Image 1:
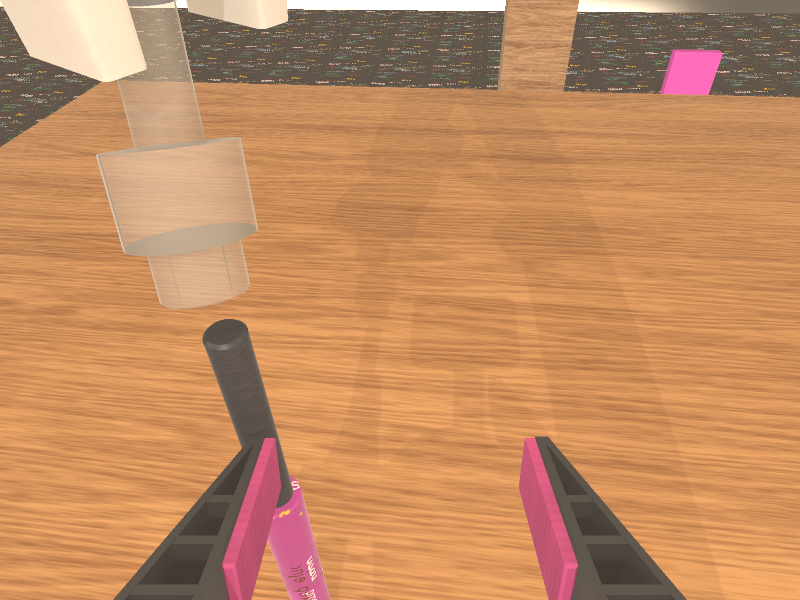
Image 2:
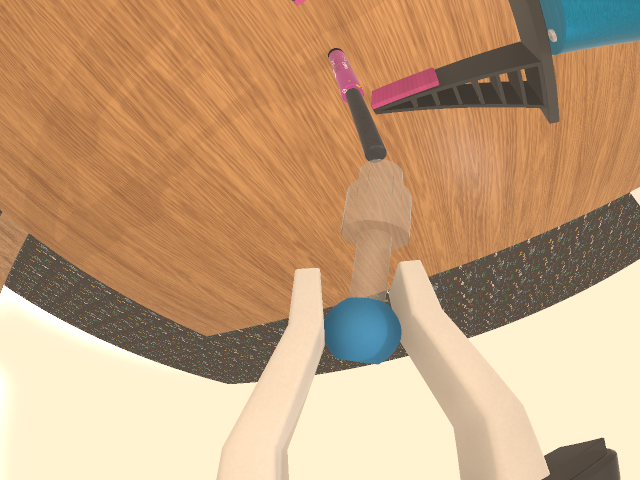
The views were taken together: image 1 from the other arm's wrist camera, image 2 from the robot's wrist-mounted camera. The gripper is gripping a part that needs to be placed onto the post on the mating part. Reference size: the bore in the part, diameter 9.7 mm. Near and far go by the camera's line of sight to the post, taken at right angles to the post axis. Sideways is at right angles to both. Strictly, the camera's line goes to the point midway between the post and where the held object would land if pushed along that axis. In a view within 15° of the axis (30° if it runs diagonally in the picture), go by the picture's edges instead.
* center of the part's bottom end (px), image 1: [206, 293]
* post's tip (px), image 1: [224, 331]
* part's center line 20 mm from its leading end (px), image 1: [181, 187]
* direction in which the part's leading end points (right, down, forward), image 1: [0.10, 0.93, 0.35]
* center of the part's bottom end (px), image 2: [381, 172]
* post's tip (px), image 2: [376, 155]
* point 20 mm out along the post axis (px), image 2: [387, 187]
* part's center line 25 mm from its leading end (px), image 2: [375, 230]
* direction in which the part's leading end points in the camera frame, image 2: [0.18, -0.90, 0.39]
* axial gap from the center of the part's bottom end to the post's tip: 9.5 mm
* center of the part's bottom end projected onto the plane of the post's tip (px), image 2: [376, 158]
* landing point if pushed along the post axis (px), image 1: [218, 329]
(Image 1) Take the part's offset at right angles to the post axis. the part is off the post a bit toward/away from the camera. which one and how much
away, 1.3 mm
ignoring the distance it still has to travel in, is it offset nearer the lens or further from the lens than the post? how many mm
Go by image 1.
further from the lens, 1.3 mm
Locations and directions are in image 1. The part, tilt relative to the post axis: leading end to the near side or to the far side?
near side
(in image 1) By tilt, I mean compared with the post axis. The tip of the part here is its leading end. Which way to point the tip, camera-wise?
Away from the camera.
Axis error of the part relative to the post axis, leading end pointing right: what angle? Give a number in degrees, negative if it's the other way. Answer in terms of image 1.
-5
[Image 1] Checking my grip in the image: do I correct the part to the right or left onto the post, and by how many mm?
Right, 1.0 mm
